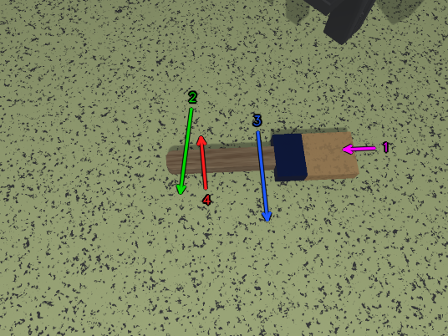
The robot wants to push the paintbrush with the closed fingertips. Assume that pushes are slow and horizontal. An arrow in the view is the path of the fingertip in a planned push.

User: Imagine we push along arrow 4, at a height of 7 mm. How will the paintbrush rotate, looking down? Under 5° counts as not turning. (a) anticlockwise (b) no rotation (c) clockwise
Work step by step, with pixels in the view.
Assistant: The push goes from (205, 188) to (201, 137).
In the view, it goes mostly up.
The center of mass is at (275, 158).
The push's line passes left of the center of mass.
Pushing up, left of the center of mass, turns it clockwise.
Answer: c
